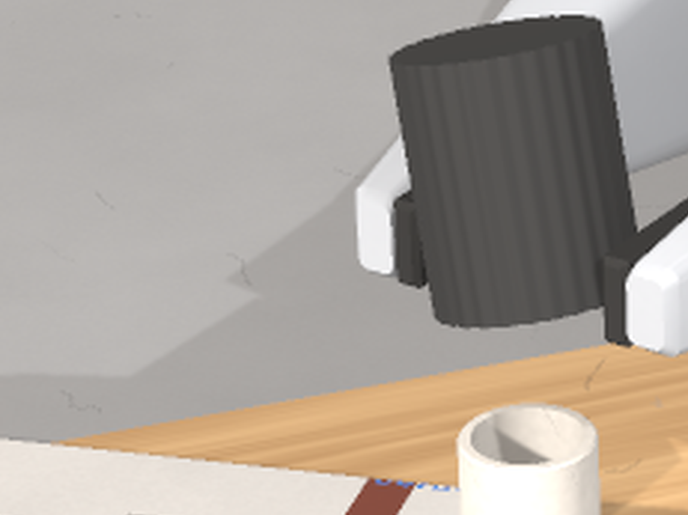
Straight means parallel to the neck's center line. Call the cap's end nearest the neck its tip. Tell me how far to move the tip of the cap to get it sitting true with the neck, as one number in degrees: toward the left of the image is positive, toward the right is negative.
8°

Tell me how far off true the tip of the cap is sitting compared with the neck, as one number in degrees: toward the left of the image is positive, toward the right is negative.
-8°

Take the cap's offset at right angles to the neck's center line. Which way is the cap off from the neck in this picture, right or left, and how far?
Right, 1 mm

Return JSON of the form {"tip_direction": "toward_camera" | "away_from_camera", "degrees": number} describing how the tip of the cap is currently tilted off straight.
{"tip_direction": "toward_camera", "degrees": 14}

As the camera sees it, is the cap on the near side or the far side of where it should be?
the far side

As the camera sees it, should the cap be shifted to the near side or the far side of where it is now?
the near side

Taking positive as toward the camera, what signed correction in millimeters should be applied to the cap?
+2 mm
